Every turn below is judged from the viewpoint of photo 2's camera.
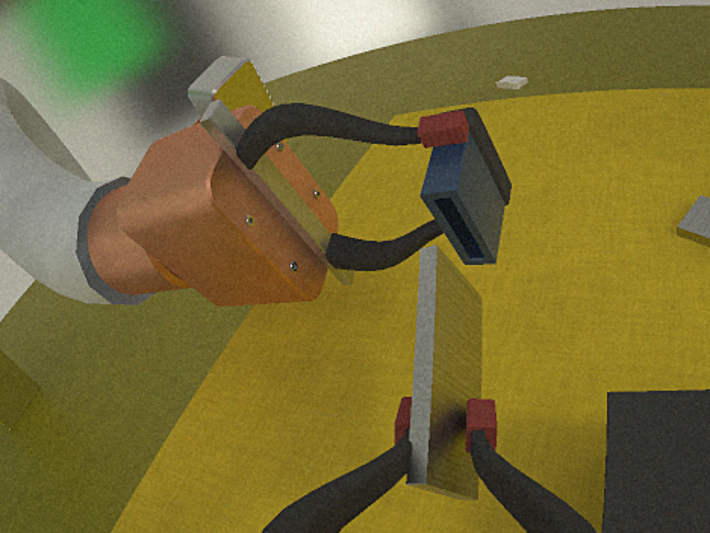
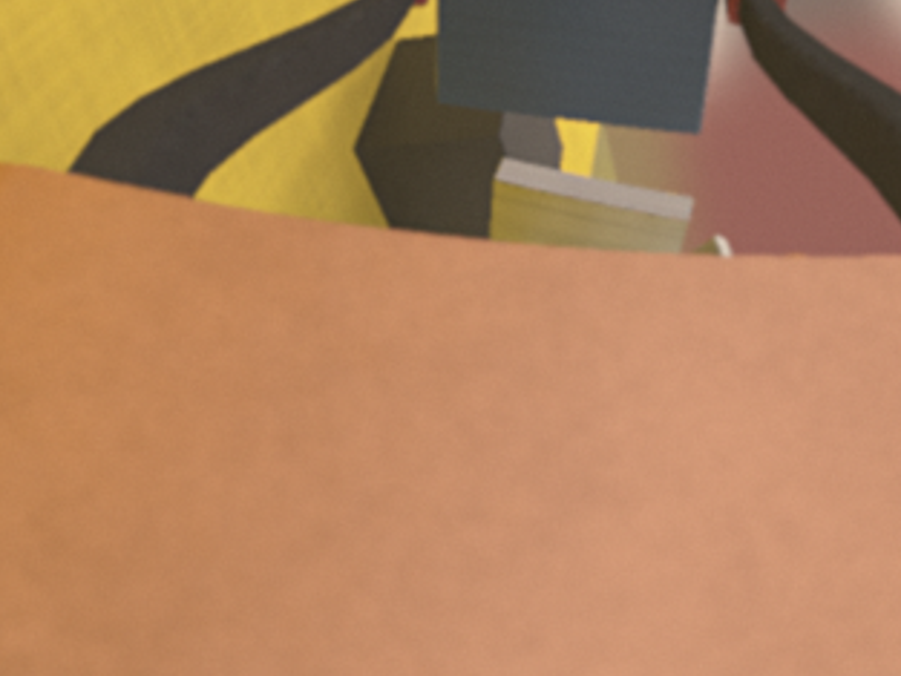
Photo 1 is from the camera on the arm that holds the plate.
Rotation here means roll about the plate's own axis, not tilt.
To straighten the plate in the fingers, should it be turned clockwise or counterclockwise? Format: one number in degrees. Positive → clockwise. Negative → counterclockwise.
-24

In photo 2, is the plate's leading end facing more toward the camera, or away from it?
Toward
